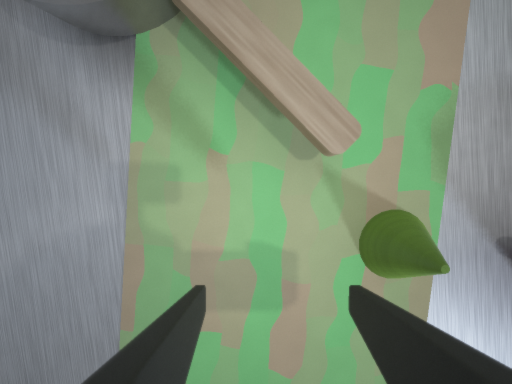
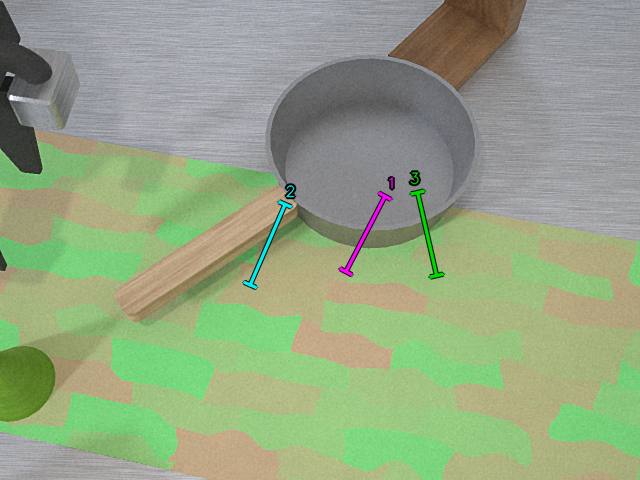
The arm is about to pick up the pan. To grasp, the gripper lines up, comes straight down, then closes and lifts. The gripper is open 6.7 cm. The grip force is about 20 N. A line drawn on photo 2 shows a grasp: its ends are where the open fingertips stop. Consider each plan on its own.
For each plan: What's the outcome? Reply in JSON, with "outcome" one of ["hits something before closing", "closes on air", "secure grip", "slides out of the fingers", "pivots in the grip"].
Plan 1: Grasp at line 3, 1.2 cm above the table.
{"outcome": "pivots in the grip"}
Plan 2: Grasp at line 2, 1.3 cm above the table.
{"outcome": "hits something before closing"}
